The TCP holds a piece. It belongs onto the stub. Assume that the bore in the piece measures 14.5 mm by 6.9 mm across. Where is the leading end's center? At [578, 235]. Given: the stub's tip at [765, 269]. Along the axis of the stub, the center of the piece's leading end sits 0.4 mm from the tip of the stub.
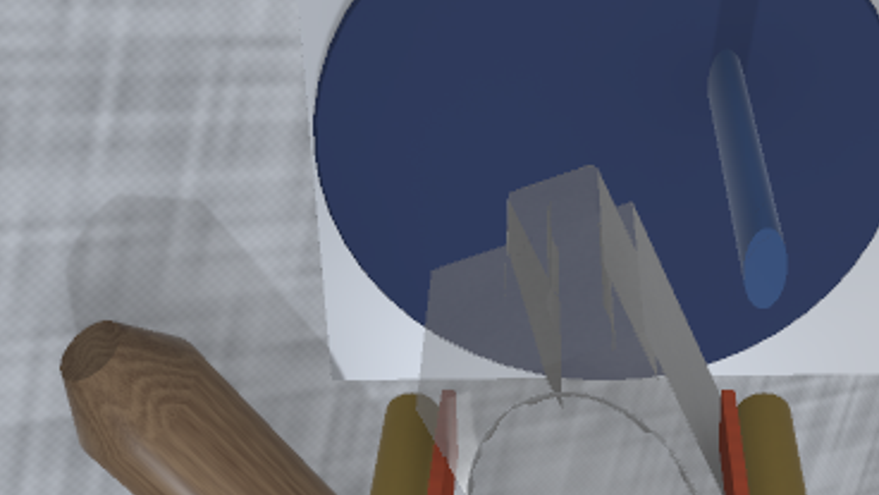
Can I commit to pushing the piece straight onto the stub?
No. Roll the piece 21 deg clockwise, as seen from its rear end. Move the piece 24.9 mm right and 9.3 mm farther from the camera. Then guide it straight on.

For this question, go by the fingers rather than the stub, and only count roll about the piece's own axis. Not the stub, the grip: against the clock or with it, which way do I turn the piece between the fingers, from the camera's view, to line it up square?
with

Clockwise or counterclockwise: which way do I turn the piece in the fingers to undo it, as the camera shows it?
clockwise

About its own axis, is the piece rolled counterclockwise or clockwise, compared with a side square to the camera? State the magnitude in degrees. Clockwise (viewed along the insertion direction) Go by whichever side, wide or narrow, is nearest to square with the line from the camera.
20 deg counterclockwise

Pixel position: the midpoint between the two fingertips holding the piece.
[588, 421]

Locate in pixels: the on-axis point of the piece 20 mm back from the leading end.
[582, 335]

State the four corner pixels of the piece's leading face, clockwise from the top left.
[506, 192], [595, 161], [648, 276], [562, 305]

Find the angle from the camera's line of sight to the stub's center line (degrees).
38

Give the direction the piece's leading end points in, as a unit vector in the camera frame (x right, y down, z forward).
[-0.03, -0.40, 0.92]

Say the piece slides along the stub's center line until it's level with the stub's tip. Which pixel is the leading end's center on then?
[578, 233]

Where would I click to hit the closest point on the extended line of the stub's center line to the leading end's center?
[765, 270]
